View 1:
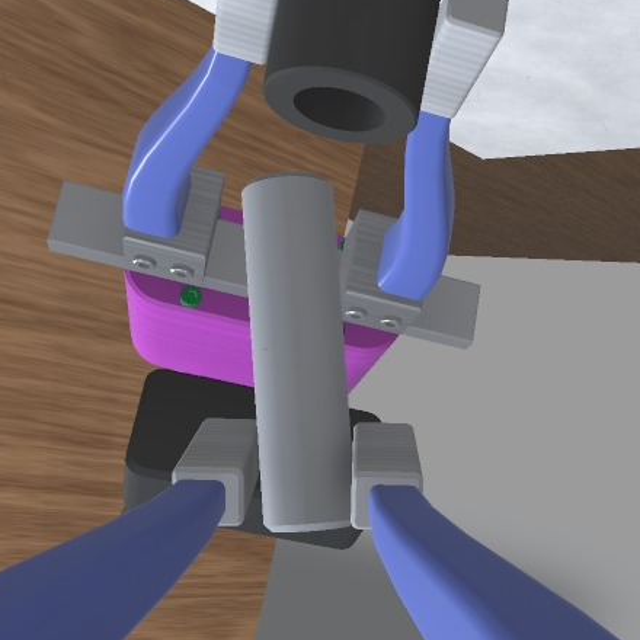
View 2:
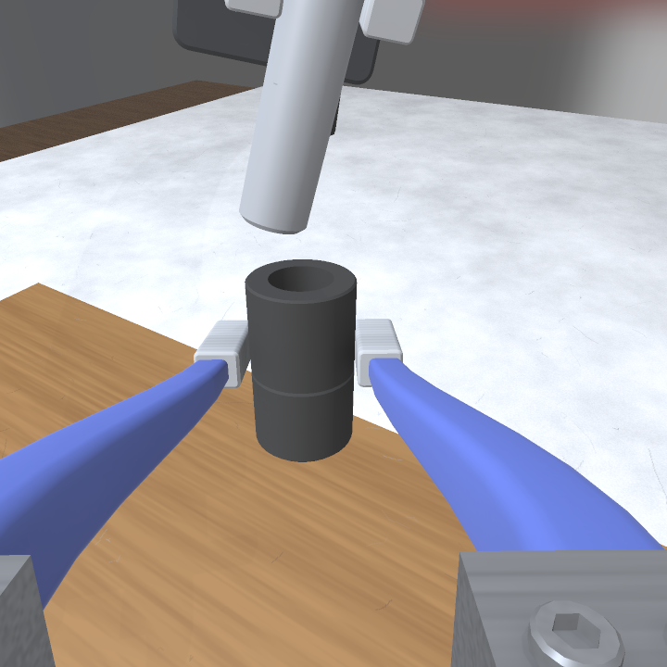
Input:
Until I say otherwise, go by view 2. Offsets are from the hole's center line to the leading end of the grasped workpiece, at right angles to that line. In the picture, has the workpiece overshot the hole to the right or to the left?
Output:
It has overshot to the left.
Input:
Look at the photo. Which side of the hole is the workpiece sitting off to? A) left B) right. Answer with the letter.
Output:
A
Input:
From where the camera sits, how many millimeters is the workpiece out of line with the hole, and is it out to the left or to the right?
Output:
5 mm, to the left
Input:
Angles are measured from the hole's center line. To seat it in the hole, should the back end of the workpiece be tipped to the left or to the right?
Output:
left
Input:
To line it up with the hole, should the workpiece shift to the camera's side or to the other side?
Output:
the other side
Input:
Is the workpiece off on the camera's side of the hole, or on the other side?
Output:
the camera's side
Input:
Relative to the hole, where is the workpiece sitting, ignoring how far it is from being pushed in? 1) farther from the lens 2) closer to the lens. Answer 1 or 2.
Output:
2
